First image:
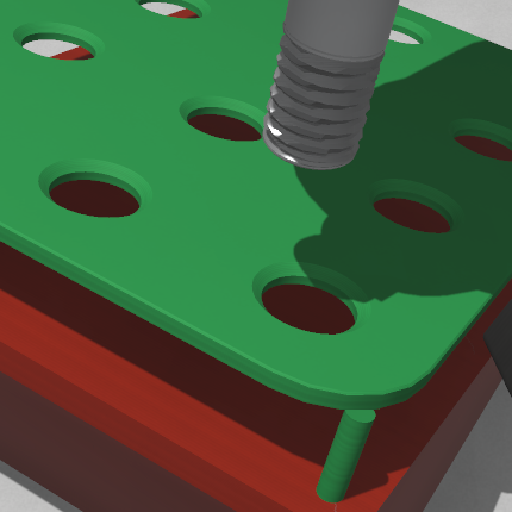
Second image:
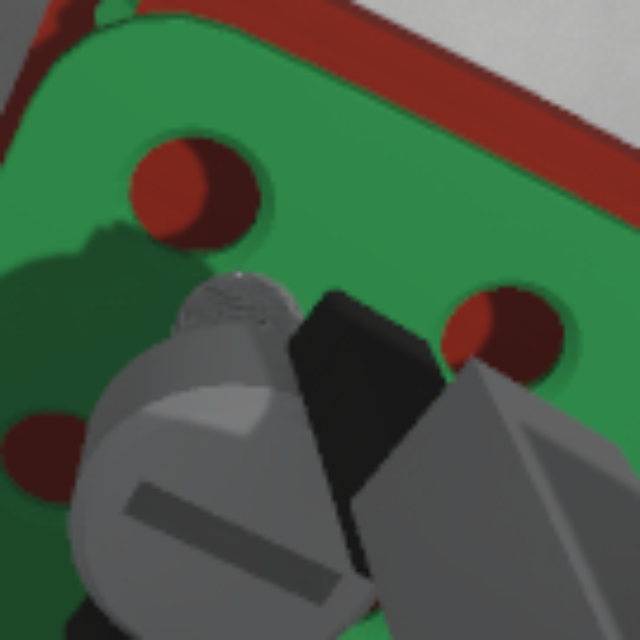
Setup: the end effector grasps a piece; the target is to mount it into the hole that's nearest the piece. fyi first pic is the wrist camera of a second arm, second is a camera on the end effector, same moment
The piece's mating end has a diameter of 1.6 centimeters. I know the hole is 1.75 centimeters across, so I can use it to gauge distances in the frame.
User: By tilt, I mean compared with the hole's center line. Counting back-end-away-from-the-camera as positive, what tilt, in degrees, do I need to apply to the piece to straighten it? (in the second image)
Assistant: 5 degrees
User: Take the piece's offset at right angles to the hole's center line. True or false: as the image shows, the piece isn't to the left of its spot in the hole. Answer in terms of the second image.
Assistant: True
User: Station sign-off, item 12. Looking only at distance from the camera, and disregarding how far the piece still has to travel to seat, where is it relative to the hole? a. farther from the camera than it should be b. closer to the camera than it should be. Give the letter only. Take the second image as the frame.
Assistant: a
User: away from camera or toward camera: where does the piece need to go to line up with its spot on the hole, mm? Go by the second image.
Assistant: toward camera, 3.8 mm
